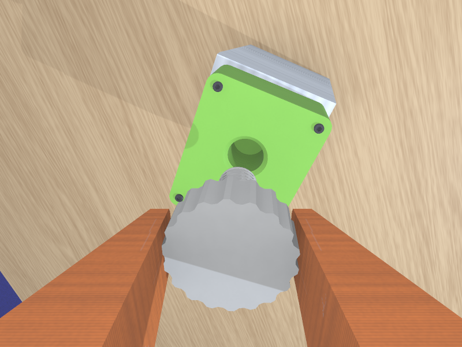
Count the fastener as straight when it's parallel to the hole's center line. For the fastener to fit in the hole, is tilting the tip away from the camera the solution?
No

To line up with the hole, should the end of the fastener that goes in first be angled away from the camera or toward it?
toward

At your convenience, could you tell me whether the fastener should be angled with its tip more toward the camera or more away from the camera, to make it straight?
Toward

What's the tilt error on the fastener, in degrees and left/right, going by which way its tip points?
3° left

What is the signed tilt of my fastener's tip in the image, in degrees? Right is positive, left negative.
-3°

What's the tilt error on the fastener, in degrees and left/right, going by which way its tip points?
3° left

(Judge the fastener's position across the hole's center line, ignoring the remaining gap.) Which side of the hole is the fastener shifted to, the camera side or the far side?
The far side, 1.3 mm.

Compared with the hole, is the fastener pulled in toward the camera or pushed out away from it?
Pushed out
